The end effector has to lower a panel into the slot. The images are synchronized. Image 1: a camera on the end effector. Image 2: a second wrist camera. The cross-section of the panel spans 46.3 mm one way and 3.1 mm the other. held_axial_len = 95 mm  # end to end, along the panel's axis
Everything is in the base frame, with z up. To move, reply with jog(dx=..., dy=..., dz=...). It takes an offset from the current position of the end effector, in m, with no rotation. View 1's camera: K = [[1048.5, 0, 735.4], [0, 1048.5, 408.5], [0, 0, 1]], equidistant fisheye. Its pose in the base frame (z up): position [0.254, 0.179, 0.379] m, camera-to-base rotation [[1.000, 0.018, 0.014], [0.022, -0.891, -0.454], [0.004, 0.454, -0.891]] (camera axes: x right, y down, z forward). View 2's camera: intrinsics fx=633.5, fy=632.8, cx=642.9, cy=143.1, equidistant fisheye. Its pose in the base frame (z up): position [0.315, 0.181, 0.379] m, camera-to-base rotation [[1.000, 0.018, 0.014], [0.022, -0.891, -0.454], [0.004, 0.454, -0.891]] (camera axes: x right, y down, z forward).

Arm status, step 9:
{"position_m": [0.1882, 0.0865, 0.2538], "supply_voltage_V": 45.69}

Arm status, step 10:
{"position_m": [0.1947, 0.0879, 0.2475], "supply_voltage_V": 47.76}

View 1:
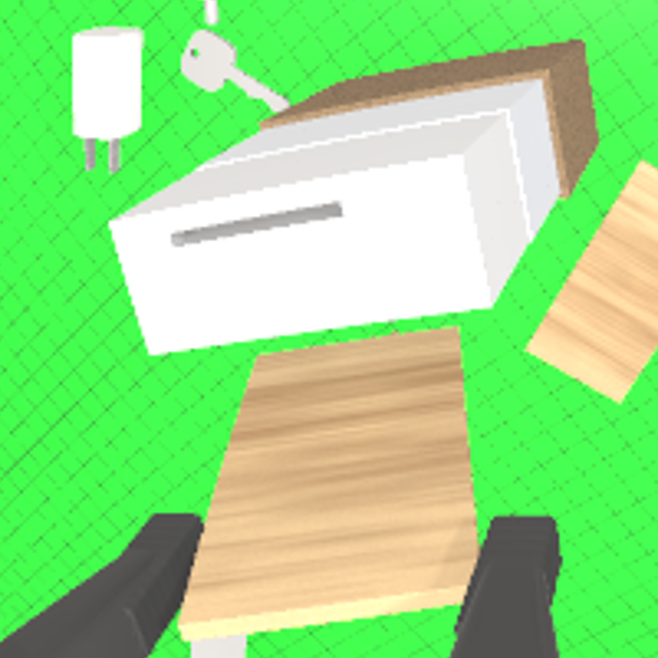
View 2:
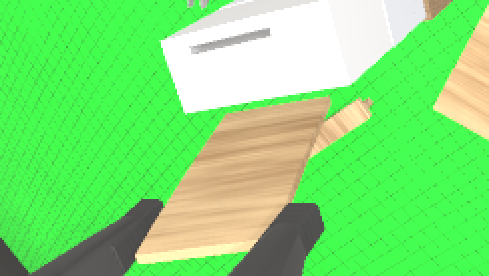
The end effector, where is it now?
[0.1947, 0.0879, 0.2475]
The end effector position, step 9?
[0.1882, 0.0865, 0.2538]
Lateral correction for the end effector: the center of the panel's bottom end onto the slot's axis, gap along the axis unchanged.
jog(dx=-0.0286, dy=0.0245, dz=0.0000)
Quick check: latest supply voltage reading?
47.76 V
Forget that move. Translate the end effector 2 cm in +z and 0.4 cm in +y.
jog(dx=0.0000, dy=0.0040, dz=0.0200)
